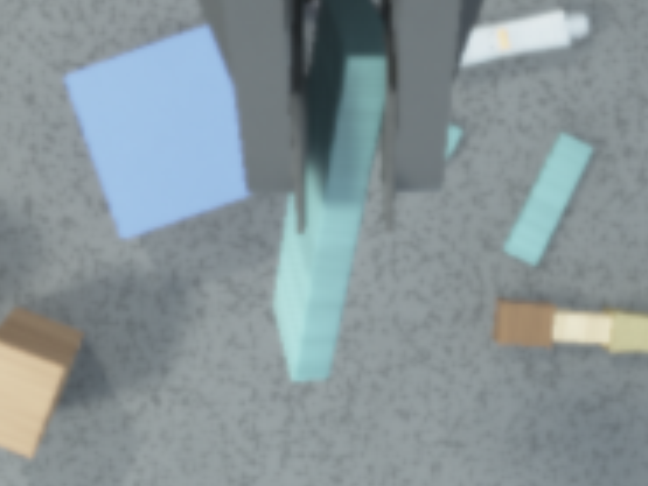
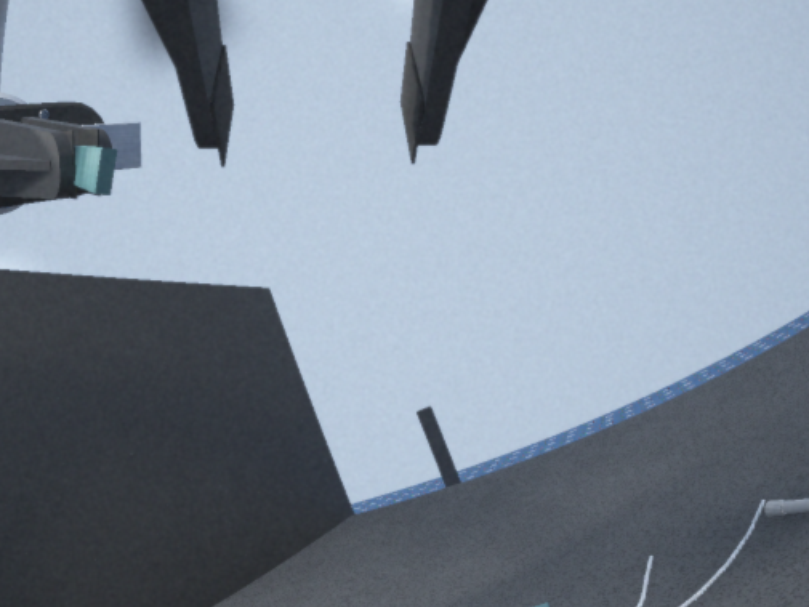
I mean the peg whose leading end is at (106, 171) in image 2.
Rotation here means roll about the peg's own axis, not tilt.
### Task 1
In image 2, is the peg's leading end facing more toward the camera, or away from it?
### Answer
toward
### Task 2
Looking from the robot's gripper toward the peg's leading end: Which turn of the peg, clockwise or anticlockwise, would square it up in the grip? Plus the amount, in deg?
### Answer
clockwise, 11.8°
